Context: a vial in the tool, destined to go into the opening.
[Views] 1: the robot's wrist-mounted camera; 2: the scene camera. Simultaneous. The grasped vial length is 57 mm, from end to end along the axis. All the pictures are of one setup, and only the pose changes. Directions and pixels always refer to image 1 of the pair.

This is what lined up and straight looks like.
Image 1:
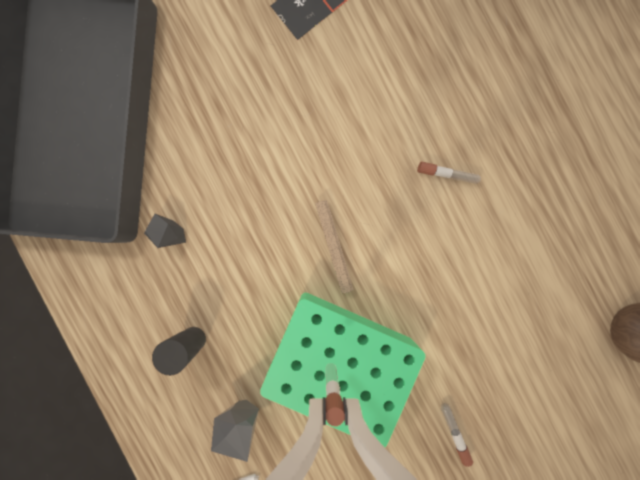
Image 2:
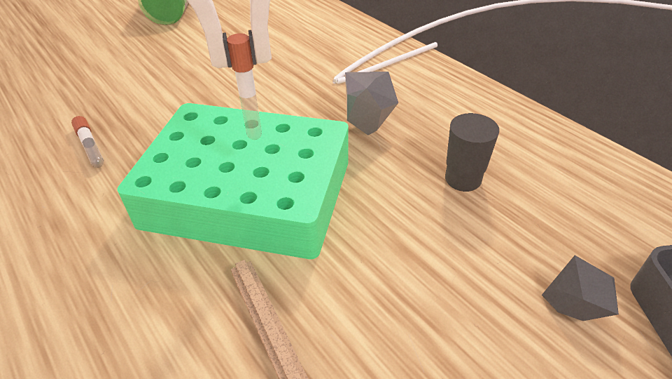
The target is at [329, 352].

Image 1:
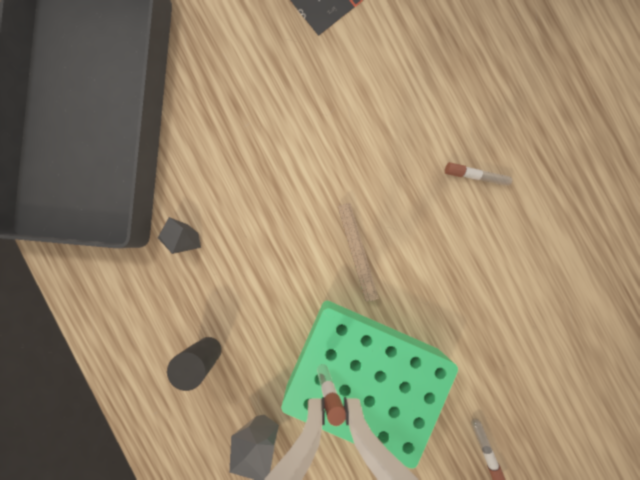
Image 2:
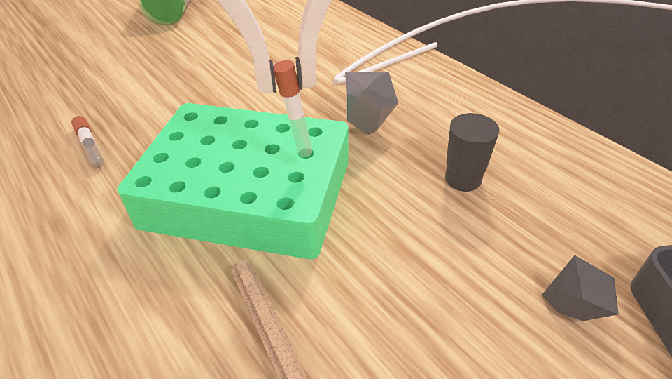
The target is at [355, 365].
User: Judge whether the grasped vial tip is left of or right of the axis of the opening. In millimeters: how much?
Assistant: 25.3 mm left
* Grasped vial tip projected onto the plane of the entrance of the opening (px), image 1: [321, 361]
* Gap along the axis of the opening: 10.4 mm

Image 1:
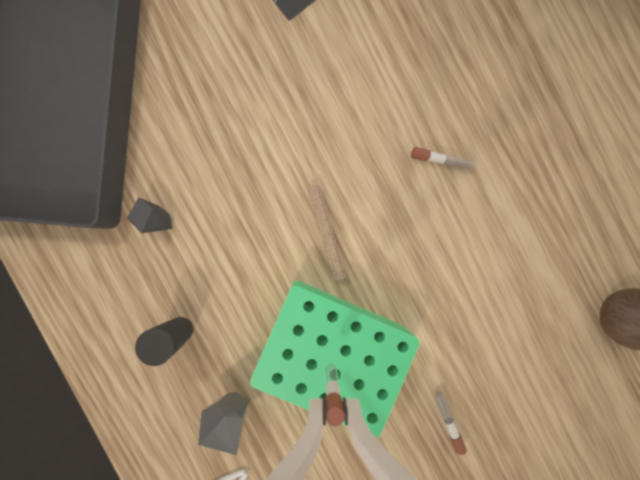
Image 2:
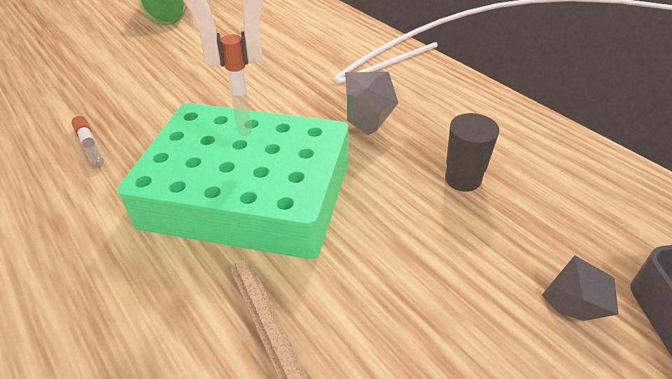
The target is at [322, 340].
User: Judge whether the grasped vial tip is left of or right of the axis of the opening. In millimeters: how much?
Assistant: 3.9 mm right
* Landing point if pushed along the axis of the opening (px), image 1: [329, 356]
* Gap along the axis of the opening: 18.1 mm

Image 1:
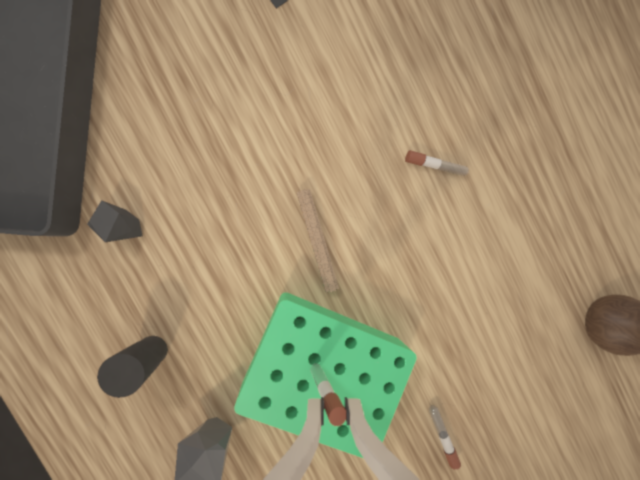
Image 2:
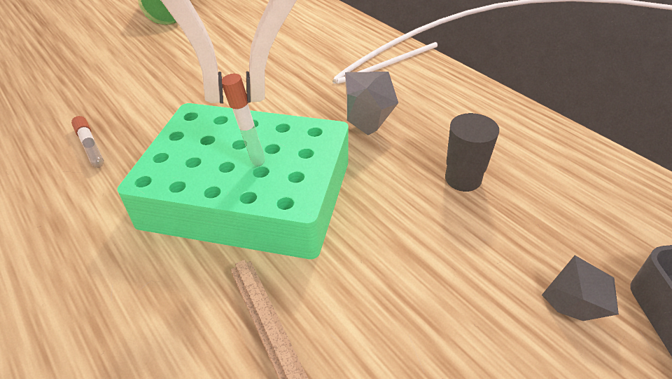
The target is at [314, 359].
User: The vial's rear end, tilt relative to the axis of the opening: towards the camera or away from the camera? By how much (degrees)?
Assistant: 2° away
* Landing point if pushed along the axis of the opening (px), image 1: [314, 366]
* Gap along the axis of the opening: 1.4 mm

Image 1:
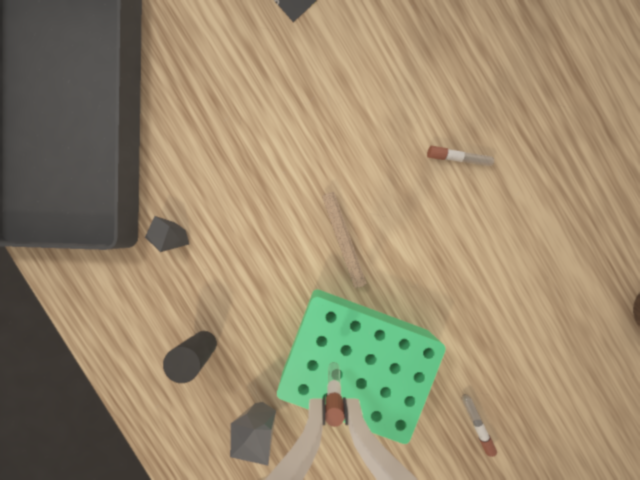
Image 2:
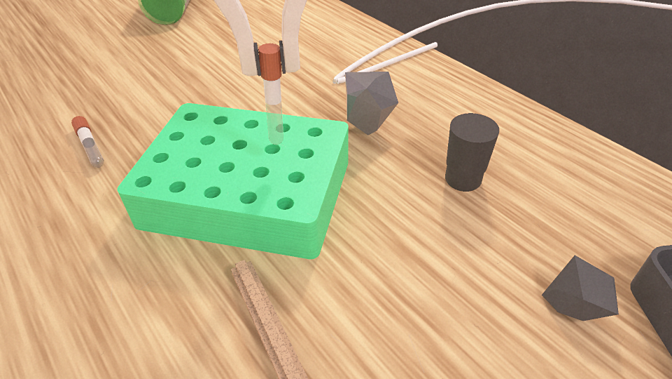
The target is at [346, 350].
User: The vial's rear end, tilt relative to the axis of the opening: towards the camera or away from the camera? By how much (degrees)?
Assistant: 1° towards
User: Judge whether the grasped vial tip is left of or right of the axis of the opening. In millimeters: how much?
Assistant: 11.2 mm left
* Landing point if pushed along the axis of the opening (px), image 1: [332, 355]
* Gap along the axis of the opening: 16.5 mm

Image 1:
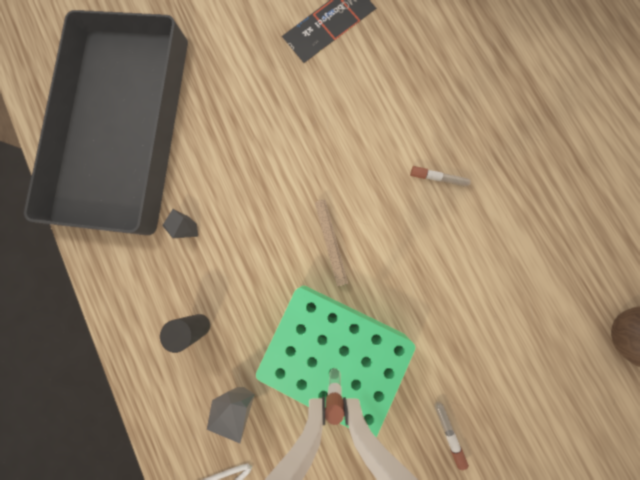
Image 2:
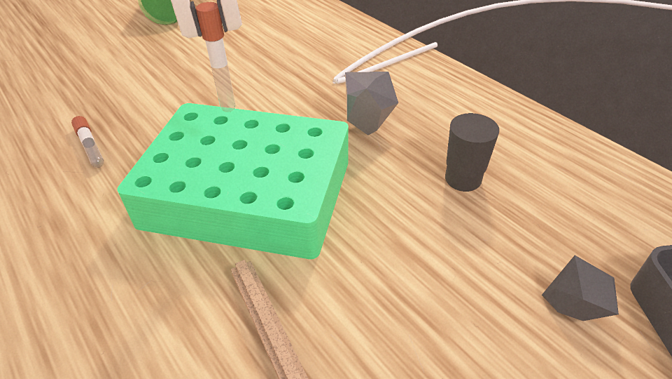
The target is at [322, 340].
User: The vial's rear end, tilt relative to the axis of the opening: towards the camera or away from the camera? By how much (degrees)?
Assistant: 0°
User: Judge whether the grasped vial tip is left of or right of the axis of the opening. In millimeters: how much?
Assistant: 12.6 mm right
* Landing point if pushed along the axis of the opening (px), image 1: [335, 356]
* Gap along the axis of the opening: 34.5 mm
